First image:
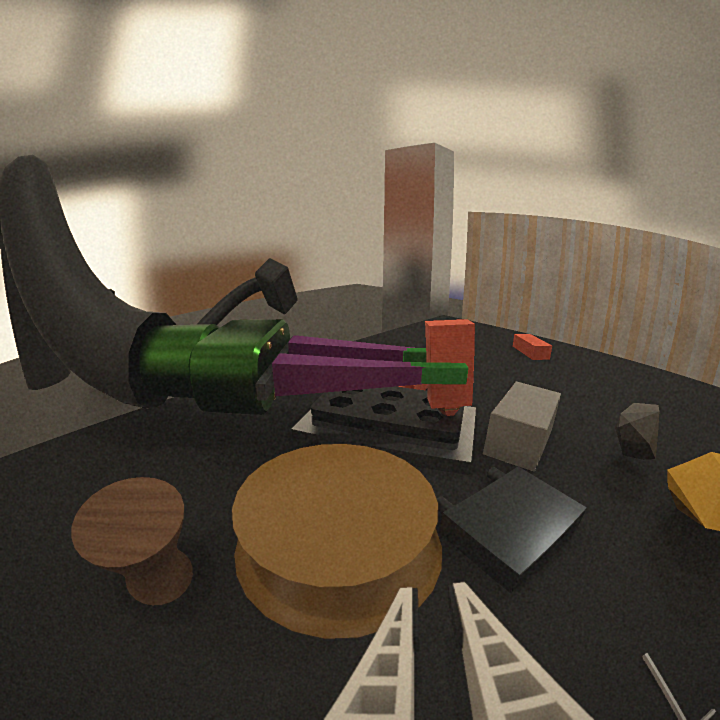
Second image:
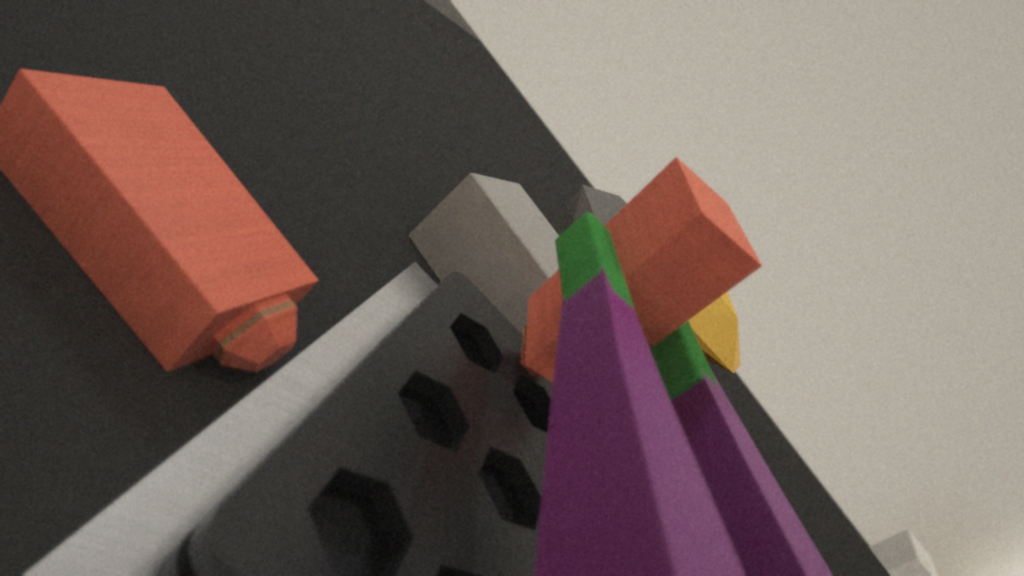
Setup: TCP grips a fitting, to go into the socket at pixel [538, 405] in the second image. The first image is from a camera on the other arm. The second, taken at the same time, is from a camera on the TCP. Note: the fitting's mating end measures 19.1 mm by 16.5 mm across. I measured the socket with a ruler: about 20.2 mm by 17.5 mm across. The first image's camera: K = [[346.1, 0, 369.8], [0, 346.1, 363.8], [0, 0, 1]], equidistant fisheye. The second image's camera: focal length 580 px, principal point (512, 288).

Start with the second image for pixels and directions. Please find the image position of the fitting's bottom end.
(532, 363)
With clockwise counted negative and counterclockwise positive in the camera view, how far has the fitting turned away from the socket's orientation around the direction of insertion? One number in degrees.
+17°
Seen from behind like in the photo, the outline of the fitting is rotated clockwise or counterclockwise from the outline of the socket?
counterclockwise
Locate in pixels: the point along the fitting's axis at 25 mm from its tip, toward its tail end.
(592, 313)
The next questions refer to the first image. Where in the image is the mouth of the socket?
(429, 415)
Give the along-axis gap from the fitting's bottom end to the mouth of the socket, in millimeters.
0.7
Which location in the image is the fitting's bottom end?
(449, 413)
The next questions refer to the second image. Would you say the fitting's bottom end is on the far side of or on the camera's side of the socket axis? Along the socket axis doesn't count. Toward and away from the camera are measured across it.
Far side
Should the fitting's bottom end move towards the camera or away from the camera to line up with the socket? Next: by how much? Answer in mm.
11.2 mm towards
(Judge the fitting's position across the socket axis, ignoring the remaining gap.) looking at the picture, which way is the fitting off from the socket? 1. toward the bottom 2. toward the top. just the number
2
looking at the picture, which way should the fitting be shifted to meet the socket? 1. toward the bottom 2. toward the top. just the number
1
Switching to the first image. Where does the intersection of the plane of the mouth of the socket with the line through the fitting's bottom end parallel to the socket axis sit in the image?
(449, 414)
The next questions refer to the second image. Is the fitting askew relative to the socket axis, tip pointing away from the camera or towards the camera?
Away
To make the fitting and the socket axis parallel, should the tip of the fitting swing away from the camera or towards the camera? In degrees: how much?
6° towards
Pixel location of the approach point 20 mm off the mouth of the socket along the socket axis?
(593, 364)
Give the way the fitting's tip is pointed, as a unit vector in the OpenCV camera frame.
[-0.63, 0.61, 0.47]
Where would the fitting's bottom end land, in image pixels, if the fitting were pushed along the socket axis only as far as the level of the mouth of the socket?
(530, 365)
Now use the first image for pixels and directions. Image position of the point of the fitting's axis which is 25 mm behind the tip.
(449, 381)
